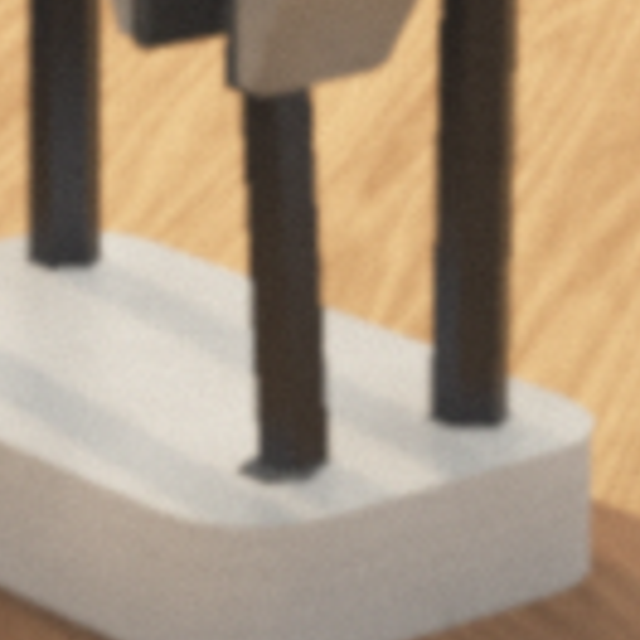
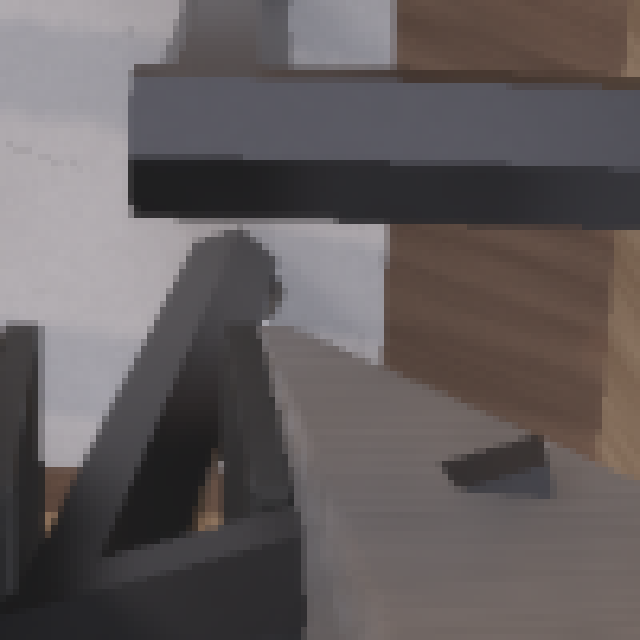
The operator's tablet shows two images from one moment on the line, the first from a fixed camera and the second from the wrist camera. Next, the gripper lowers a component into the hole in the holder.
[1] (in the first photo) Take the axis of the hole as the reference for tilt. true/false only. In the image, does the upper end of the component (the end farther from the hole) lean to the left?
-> true
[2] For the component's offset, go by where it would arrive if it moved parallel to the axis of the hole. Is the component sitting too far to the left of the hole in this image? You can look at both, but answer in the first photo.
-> No
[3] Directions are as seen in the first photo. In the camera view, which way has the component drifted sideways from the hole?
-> To the right
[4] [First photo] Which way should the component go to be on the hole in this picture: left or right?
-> left
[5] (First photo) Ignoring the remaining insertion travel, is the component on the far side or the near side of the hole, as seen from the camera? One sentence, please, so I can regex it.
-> It is on the far side.
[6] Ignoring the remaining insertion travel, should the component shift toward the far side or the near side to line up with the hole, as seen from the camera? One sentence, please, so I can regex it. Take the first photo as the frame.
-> It should shift toward the near side.
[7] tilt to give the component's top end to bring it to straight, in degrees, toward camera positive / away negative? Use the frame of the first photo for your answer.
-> +3.6°
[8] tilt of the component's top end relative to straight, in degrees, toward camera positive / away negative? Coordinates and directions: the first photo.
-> -3.6°
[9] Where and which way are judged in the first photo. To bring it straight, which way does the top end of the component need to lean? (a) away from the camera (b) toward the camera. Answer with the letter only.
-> b
